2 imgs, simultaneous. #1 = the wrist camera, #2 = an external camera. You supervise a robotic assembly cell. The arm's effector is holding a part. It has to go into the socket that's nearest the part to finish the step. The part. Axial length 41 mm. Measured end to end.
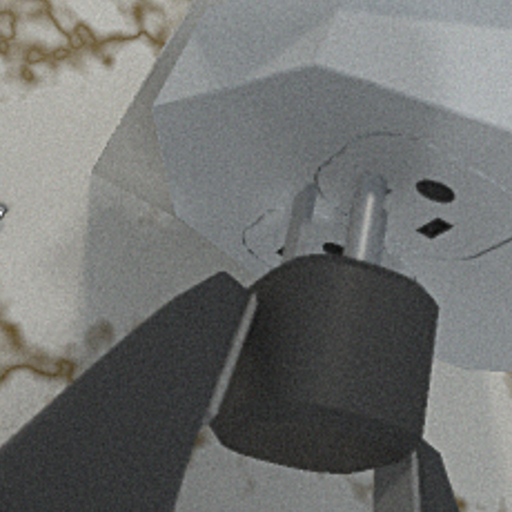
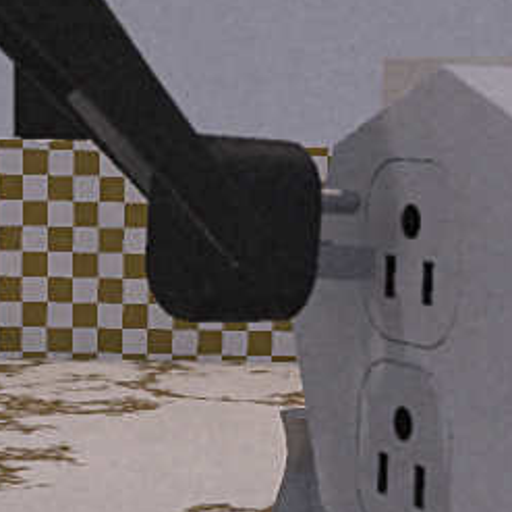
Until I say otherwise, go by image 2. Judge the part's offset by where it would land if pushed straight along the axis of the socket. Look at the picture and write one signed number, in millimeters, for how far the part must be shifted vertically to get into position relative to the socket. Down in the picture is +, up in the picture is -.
+4.0 mm
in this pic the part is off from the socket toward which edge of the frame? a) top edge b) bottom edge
a
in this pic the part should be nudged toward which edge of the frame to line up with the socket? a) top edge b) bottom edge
b
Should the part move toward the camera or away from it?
toward
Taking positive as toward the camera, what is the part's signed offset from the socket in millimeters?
-11.3 mm
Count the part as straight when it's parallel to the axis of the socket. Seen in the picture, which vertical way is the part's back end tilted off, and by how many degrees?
Up, 2°
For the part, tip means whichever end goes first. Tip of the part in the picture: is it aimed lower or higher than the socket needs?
lower
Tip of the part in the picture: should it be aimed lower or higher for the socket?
higher
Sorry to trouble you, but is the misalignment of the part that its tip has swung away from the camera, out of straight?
Yes
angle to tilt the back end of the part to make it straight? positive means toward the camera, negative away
-10°
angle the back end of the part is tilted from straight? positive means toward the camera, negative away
+10°
